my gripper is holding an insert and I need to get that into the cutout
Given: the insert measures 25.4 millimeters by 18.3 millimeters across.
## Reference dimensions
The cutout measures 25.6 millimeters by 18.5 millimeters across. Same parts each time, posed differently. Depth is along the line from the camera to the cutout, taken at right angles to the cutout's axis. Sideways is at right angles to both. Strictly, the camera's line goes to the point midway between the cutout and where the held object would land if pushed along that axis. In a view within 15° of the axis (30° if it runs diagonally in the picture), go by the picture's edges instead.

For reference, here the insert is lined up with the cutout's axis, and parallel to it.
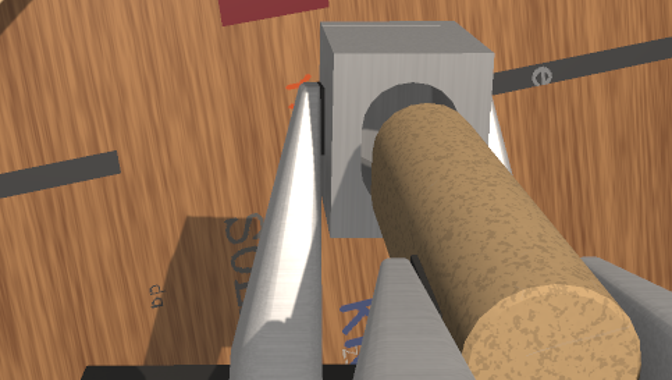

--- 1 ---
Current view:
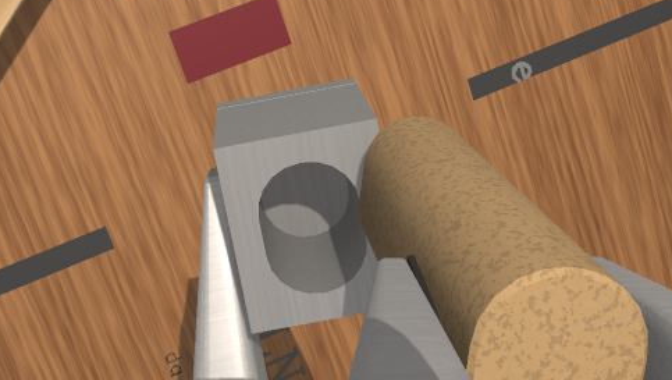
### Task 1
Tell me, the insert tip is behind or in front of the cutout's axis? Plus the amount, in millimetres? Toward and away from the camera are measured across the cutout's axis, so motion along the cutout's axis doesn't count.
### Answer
In front, 3.0 mm

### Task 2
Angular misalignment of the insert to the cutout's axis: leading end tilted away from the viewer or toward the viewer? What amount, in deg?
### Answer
Away, 2°

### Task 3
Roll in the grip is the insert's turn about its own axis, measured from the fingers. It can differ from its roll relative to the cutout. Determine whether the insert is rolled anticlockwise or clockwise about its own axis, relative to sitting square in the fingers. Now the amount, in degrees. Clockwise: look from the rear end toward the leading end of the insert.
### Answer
Clockwise, 6°

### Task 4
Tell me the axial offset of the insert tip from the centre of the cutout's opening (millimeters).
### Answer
4.2 mm

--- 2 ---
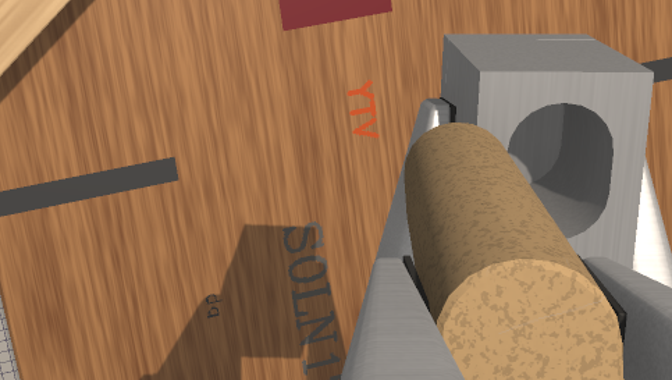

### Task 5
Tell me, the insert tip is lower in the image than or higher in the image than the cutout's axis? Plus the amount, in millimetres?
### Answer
Lower, 3.1 mm

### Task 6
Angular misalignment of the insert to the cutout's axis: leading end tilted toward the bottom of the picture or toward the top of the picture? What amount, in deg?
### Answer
Down, 5°

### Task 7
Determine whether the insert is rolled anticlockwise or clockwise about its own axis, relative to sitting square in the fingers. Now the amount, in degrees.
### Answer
Anticlockwise, 5°

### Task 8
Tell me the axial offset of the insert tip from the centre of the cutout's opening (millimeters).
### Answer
1.7 mm

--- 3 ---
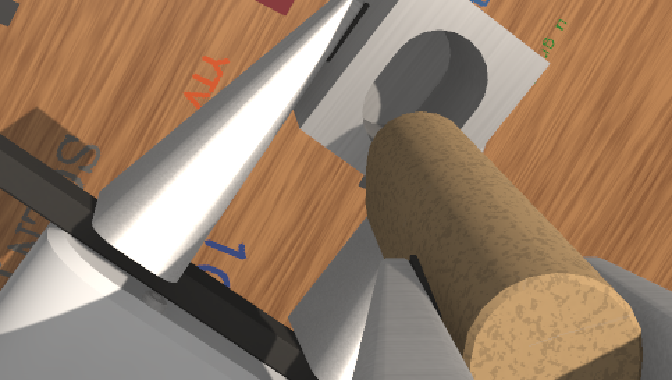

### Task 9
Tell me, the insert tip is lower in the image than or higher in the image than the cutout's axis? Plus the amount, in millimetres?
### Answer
Lower, 13.2 mm

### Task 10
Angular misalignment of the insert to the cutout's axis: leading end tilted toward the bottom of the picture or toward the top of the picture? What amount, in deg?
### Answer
0°

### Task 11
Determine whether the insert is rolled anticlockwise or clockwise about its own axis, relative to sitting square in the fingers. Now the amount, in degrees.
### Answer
0°

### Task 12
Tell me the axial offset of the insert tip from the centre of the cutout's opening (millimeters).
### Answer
8.2 mm

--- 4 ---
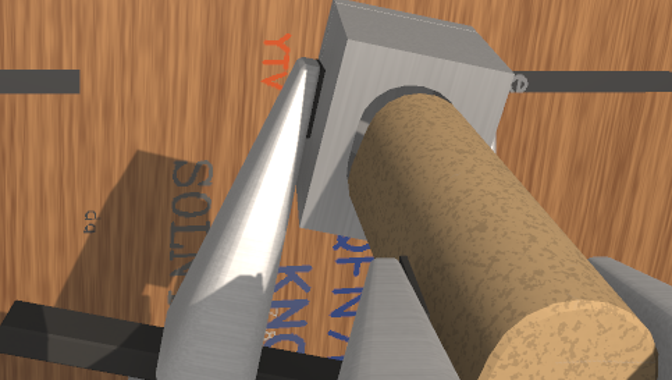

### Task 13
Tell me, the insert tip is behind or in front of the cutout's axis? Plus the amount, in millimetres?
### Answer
In front, 0.1 mm

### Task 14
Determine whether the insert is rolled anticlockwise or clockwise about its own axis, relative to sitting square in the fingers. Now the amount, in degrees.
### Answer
Clockwise, 20°

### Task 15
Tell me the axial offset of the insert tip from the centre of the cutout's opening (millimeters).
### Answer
3.4 mm

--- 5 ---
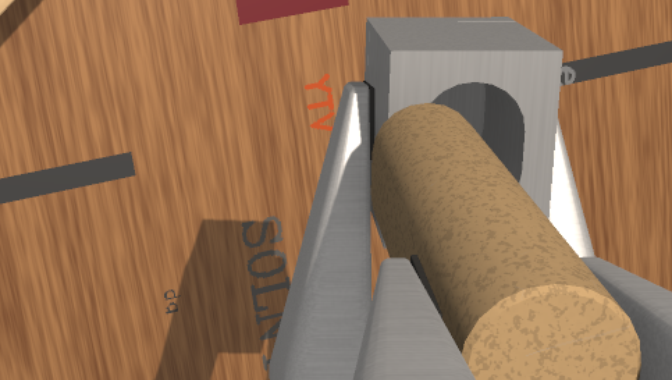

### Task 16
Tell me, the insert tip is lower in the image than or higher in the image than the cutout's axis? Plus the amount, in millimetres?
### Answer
Lower, 2.8 mm

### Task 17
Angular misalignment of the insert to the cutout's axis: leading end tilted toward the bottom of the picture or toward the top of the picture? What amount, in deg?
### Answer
0°

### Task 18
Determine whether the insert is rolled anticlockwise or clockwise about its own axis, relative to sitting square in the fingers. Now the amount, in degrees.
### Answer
0°

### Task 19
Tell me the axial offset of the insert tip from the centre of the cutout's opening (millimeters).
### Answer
2.1 mm

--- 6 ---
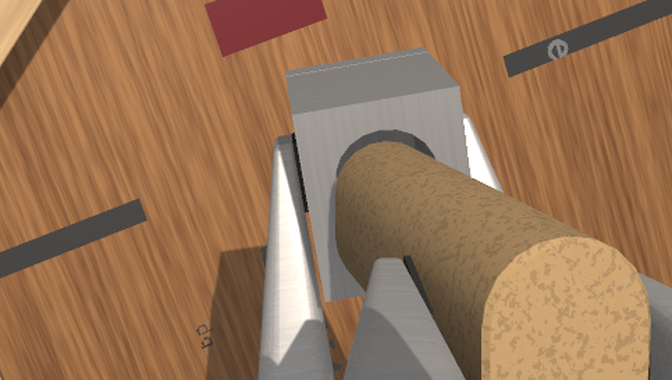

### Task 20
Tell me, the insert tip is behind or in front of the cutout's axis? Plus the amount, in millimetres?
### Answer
Behind, 0.6 mm

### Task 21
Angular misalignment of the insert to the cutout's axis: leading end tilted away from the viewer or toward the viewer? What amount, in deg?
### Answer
Away, 7°

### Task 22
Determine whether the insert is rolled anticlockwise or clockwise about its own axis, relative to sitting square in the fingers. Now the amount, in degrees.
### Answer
Anticlockwise, 1°

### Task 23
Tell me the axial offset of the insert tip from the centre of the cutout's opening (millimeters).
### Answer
3.8 mm

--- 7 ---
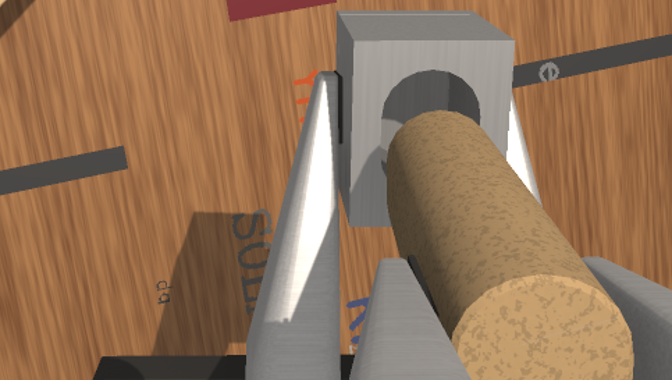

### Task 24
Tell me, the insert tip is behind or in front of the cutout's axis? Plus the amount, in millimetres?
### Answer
Behind, 2.8 mm

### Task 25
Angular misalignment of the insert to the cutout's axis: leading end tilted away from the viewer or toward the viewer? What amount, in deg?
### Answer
Away, 4°

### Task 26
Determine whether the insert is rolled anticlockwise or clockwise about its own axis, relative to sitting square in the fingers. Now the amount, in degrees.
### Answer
Anticlockwise, 2°

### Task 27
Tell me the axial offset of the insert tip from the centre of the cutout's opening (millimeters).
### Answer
12.1 mm
